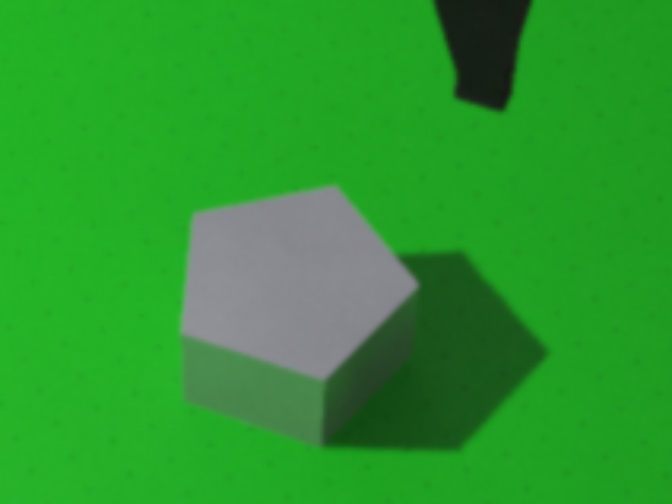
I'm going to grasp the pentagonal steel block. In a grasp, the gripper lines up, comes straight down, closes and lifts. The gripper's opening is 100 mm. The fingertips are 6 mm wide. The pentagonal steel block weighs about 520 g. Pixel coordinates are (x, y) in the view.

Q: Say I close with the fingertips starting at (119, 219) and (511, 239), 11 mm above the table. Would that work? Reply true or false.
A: false
